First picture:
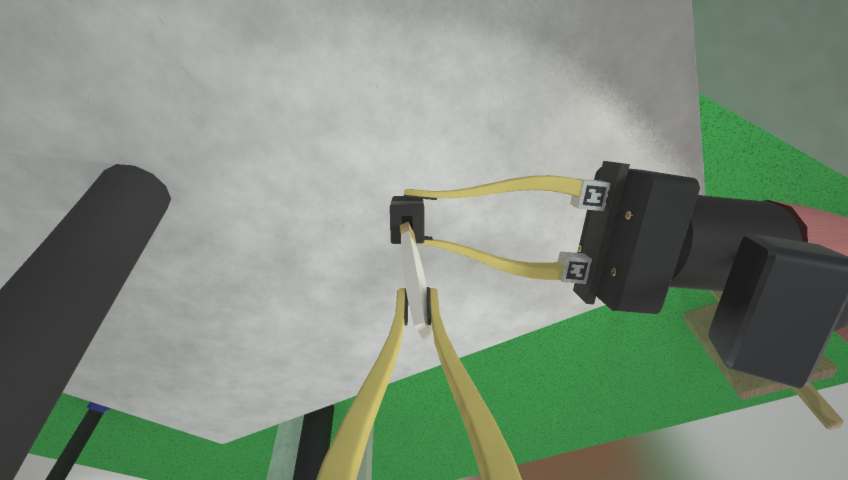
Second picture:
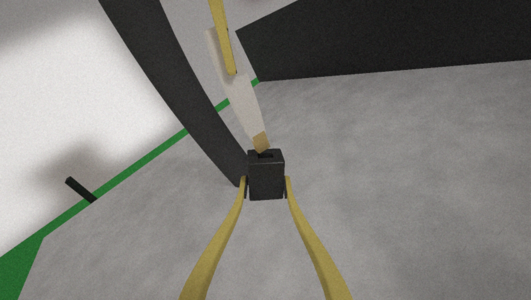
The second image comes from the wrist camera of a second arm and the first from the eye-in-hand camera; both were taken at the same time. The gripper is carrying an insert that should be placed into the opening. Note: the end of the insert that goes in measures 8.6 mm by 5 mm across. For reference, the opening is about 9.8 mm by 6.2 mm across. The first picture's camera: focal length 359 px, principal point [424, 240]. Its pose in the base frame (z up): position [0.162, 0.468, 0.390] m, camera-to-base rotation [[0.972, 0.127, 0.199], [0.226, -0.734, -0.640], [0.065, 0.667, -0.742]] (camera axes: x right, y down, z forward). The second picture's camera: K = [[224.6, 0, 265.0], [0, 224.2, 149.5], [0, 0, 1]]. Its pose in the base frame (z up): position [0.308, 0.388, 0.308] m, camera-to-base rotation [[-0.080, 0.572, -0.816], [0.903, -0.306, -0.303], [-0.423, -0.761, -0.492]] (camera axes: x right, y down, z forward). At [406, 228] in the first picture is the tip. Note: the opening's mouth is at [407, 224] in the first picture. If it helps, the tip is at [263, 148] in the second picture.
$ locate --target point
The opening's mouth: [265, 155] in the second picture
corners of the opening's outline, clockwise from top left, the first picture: [401, 216], [412, 215], [412, 232], [401, 232]
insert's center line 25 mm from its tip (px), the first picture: [411, 256]
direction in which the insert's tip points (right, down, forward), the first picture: [-0.13, -0.58, 0.81]
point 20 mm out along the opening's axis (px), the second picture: [265, 126]
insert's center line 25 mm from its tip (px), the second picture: [249, 115]
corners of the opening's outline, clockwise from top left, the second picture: [257, 153], [272, 152], [273, 157], [258, 158]
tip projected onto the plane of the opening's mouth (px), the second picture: [263, 155]
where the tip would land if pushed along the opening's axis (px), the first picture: [407, 226]
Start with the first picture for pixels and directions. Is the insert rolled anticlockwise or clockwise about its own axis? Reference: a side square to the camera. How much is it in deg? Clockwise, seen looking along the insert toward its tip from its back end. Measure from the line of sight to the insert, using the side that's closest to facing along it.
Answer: 15° anticlockwise
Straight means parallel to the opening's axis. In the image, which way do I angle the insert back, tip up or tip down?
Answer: Tip down
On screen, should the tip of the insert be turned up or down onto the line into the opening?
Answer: down
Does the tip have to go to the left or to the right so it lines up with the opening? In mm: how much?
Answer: 0.1 mm right
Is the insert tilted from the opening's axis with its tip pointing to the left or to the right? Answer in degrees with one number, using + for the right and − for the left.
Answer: -6
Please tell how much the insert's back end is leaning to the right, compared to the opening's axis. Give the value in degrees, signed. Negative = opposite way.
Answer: 6
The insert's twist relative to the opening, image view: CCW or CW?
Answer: CCW
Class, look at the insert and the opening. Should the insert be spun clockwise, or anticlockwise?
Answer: clockwise
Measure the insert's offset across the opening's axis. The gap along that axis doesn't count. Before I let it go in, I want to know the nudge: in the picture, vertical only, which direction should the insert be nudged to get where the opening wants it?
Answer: Up
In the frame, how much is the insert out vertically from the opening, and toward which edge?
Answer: 1.3 mm, toward the bottom edge
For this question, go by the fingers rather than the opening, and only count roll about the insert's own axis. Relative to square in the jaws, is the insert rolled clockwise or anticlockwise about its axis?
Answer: anticlockwise
